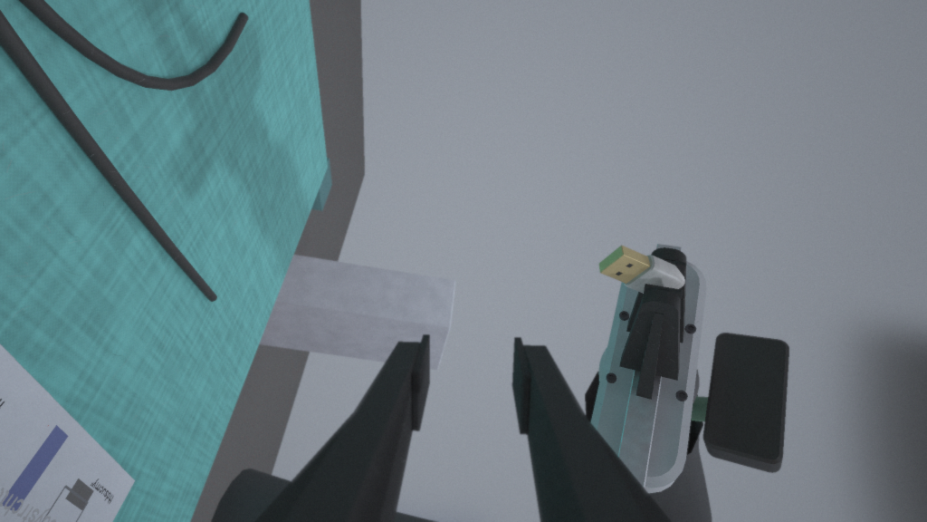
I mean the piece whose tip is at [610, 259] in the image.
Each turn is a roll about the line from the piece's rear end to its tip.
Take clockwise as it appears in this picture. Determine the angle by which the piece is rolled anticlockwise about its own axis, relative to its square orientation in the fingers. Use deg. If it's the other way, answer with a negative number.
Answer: 17.0
